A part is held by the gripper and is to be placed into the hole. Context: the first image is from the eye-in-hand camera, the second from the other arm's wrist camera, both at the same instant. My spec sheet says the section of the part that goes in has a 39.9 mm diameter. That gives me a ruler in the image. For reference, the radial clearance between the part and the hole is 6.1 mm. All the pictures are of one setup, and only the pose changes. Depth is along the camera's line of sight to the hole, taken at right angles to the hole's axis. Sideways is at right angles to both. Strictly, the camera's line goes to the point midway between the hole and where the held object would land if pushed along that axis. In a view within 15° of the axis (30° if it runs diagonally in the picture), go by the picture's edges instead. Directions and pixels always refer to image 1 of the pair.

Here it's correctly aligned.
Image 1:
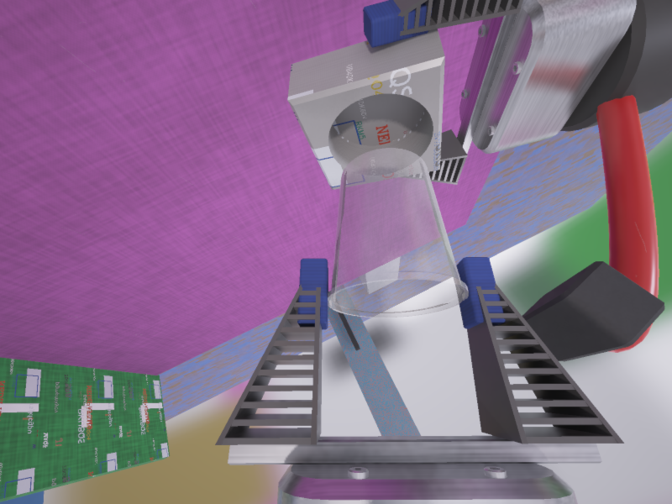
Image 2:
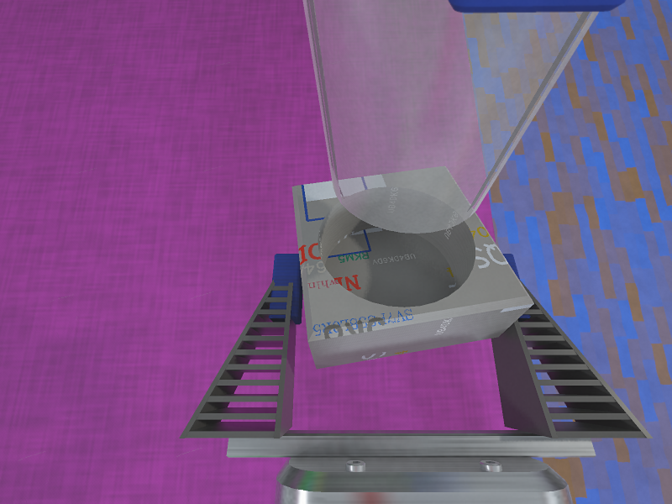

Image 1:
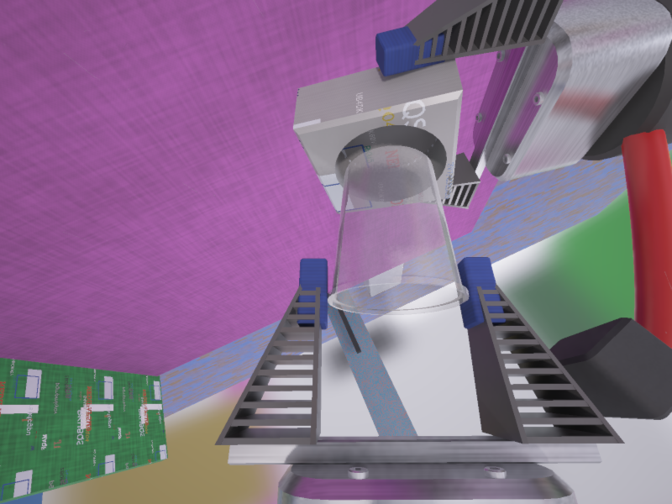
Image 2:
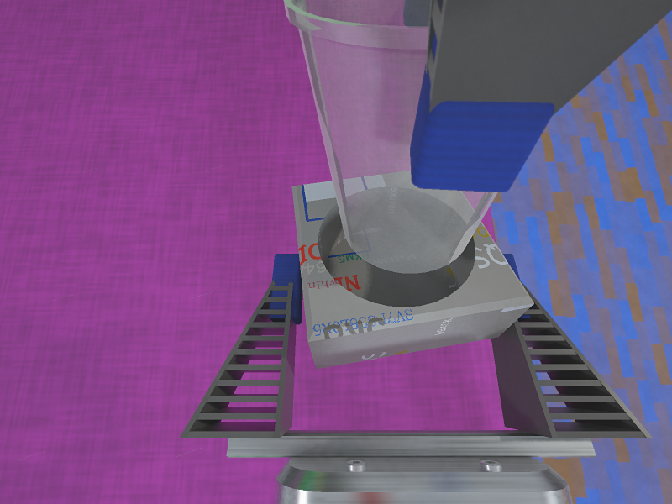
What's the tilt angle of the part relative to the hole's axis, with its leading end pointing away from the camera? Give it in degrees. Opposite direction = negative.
-3
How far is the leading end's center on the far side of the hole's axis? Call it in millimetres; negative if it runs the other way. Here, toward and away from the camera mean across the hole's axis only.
-2.7
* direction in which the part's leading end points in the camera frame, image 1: [0.02, -0.92, 0.39]

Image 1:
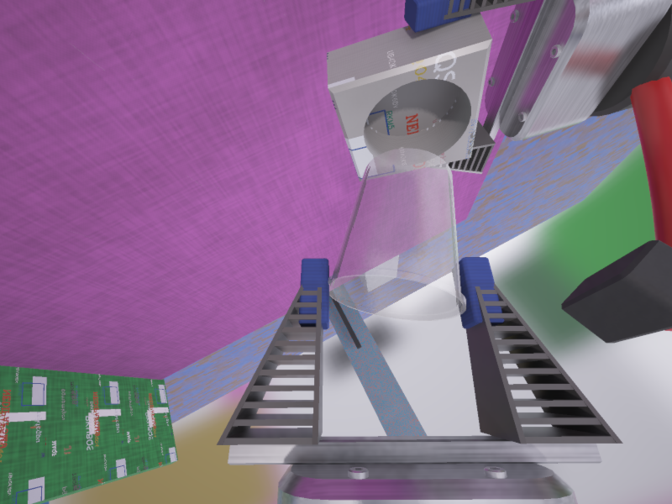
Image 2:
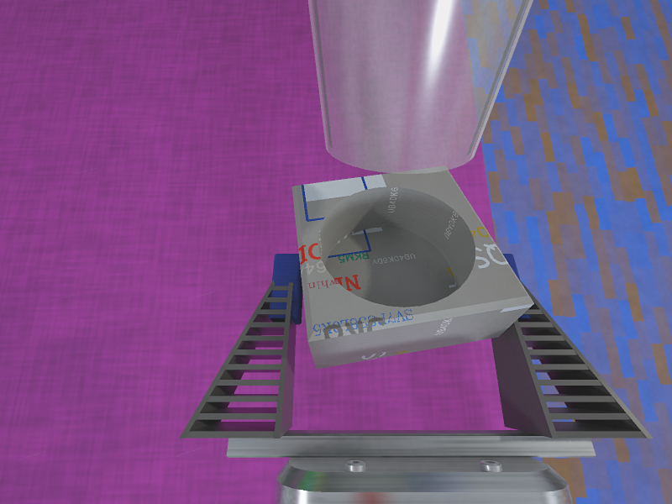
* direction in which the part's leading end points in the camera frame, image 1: [0.20, -0.89, 0.41]

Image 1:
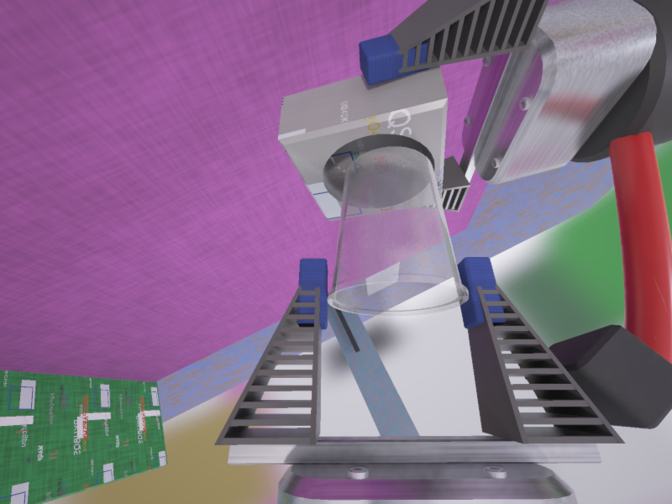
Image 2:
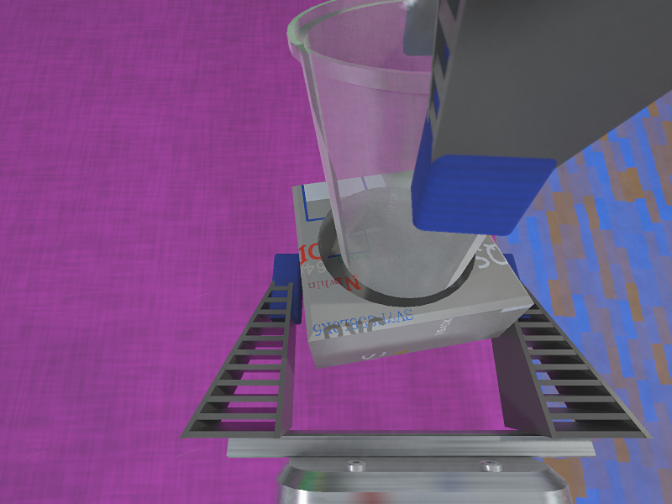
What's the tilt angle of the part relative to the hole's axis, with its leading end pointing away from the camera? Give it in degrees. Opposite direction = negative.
-1
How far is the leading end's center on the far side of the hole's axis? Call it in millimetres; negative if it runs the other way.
-1.1
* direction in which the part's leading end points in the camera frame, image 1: [0.03, -0.91, 0.40]

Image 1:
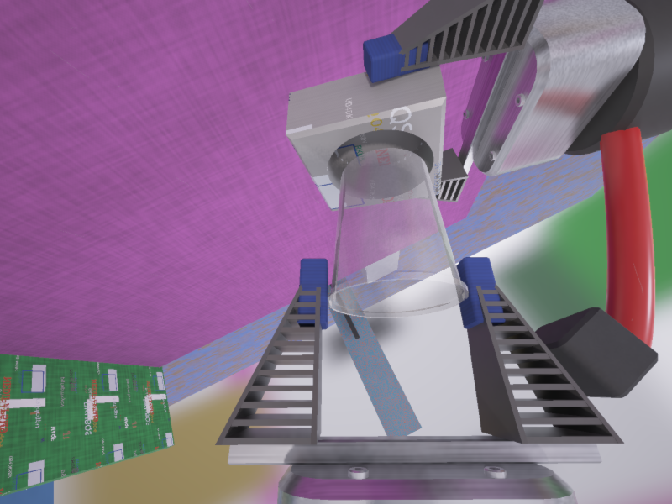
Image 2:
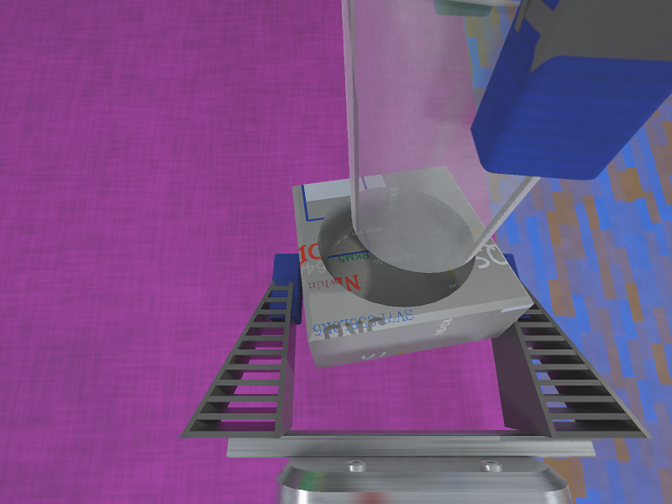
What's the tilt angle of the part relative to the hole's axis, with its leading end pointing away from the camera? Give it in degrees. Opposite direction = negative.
2
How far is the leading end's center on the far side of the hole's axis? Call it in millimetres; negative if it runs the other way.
-5.2
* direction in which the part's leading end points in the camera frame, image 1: [0.00, -0.90, 0.43]
